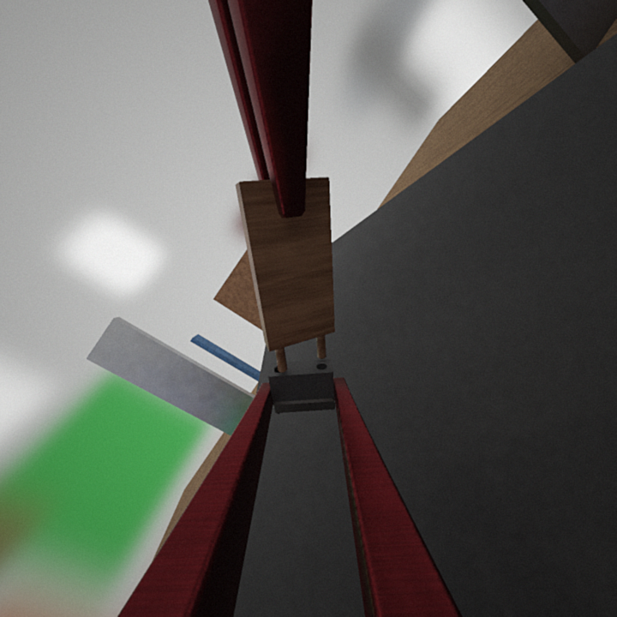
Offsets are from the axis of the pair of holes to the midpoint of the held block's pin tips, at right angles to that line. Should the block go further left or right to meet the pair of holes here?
left
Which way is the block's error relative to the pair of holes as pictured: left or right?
Right
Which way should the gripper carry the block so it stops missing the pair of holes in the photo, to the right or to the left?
It should carry it to the left.
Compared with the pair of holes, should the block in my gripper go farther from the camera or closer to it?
It should go closer to the camera.
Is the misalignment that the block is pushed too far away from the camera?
Yes
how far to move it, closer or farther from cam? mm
closer, 2.3 mm
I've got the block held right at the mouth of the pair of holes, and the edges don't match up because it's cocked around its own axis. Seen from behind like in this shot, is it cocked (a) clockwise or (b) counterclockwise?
b
